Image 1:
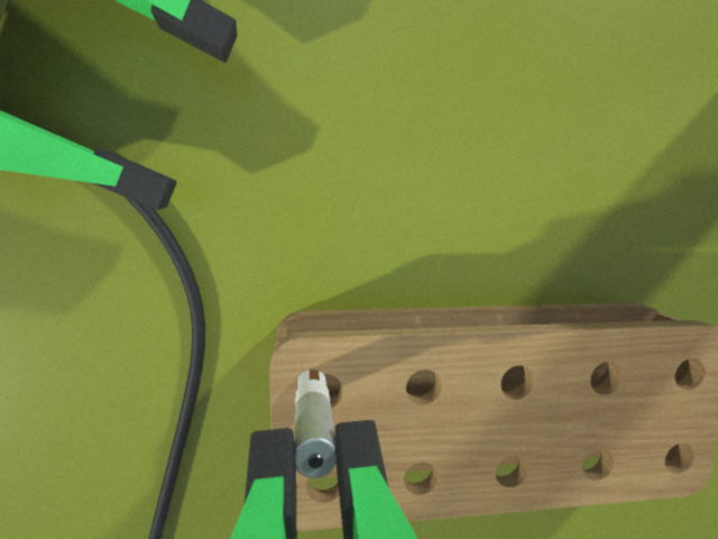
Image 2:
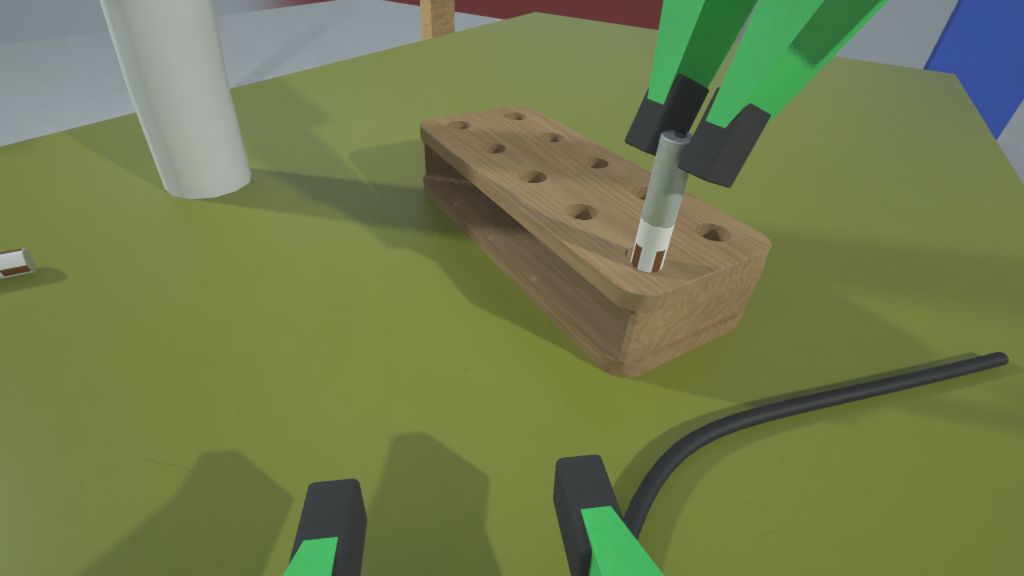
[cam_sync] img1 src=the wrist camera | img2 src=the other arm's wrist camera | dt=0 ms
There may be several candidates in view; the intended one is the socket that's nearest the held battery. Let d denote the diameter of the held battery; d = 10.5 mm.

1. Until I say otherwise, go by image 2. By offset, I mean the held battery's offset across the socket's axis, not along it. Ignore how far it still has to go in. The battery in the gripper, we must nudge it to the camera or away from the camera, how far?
Away from the camera, 5.1 mm.

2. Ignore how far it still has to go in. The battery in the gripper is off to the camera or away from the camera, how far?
To the camera, 5.1 mm.

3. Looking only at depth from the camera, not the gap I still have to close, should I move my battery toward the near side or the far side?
Toward the far side.

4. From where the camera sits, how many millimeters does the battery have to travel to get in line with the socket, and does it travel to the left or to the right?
1.3 mm, to the left

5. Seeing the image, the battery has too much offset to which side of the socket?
The right
